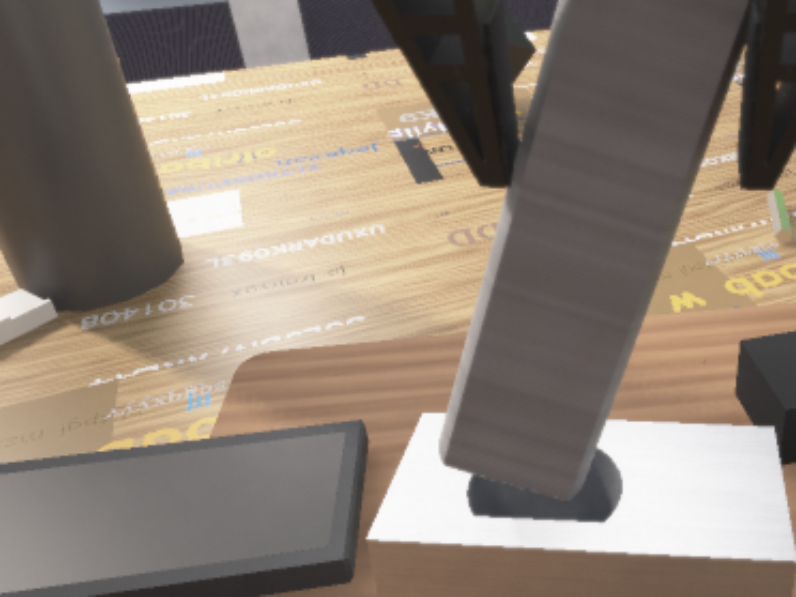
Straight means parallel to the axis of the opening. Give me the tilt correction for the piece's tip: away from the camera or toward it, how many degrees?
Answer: Away from the camera, 2°
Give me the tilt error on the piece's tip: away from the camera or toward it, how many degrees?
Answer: Toward the camera, 2°
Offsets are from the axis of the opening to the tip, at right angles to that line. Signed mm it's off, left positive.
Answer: 6.0 mm
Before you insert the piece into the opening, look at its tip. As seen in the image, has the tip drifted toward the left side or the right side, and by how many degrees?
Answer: The left side, 18 degrees
